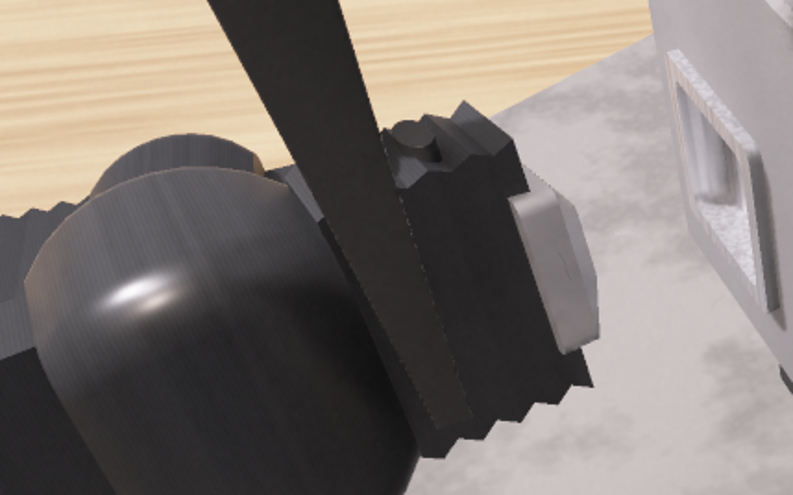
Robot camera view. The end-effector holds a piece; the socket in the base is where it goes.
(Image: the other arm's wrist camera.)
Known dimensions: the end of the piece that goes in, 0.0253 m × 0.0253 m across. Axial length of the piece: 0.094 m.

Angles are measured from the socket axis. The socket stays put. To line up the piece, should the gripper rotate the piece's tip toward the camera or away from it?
Rotate the tip 6° toward the camera.

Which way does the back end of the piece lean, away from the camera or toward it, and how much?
Toward the camera, 6 degrees.

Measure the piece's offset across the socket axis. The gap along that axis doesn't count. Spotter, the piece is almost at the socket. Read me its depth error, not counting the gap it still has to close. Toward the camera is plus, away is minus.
+2.4 mm

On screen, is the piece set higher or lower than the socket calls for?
higher

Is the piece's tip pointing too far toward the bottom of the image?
No
